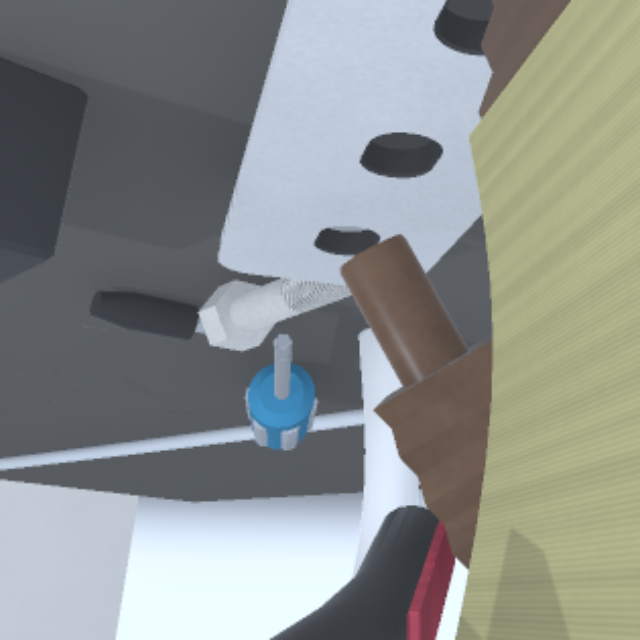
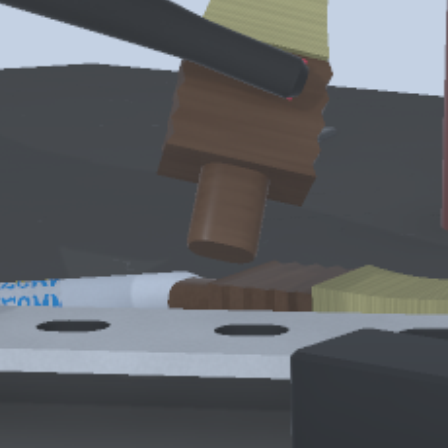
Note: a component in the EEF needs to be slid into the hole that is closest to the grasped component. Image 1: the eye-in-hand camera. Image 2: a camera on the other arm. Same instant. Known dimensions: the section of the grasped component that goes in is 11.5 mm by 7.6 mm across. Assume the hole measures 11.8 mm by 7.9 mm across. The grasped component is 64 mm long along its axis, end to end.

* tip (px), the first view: [372, 253]
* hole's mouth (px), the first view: [401, 156]
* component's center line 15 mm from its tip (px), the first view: [442, 379]
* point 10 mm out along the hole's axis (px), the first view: [395, 237]
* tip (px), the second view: [221, 252]
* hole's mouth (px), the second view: [251, 330]
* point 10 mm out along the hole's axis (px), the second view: [250, 270]
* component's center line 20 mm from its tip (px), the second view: [241, 142]
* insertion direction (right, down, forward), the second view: [0.01, 0.99, 0.15]
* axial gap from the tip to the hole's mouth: 13.6 mm
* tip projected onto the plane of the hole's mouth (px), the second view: [223, 334]
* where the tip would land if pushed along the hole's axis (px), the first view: [381, 137]
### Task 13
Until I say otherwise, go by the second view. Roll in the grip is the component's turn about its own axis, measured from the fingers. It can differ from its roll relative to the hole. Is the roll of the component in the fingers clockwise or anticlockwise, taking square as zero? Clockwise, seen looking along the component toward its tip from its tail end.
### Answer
clockwise
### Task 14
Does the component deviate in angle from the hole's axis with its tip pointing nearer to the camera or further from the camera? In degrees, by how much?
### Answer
33° nearer
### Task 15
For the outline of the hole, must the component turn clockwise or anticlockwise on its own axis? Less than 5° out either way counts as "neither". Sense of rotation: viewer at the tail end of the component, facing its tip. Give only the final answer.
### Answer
clockwise
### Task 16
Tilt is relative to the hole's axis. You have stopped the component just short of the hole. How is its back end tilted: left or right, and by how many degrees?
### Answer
Right, 11°
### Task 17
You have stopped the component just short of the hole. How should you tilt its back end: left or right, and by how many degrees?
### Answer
Left, 11°
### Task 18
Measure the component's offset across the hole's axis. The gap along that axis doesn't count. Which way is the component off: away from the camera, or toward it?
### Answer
toward
